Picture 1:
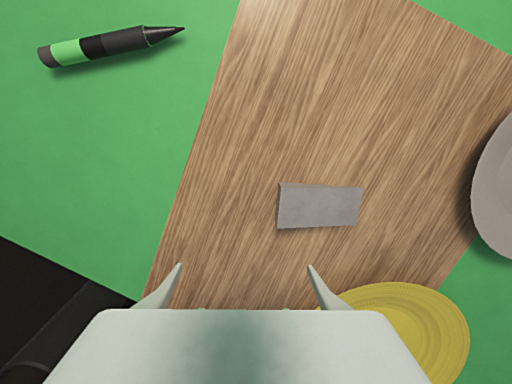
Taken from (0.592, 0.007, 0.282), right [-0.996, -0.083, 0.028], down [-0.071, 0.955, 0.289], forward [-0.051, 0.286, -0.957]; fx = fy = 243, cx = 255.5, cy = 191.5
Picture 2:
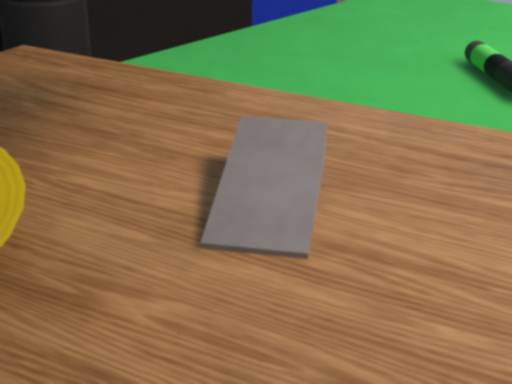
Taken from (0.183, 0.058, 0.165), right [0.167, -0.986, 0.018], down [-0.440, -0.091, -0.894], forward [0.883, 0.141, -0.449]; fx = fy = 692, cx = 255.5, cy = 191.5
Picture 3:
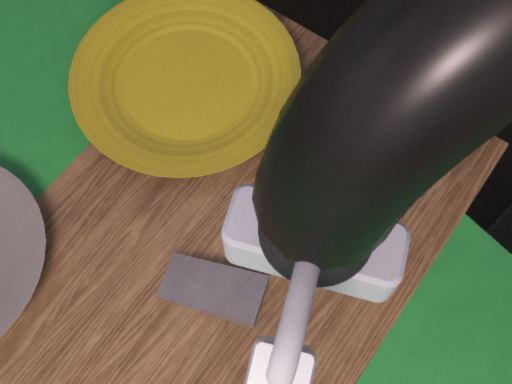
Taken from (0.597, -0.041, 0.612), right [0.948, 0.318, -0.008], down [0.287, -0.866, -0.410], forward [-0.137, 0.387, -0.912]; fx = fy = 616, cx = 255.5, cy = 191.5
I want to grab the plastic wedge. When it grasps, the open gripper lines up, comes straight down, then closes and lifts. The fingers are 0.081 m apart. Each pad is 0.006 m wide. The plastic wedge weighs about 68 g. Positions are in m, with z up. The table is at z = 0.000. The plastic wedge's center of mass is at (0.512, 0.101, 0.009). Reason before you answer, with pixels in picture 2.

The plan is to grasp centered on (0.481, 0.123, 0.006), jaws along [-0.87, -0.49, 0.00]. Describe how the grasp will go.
Open fingertips: (199, 169) and (247, 242)
Their height above the table: 0.006 m
Way in: clear.
The fingers overlap it by 0.007 m from their tips.
They meet a corner or a slope.
That's too steep for friction to hold.
Answer: It slips out of the fingers as they lift.
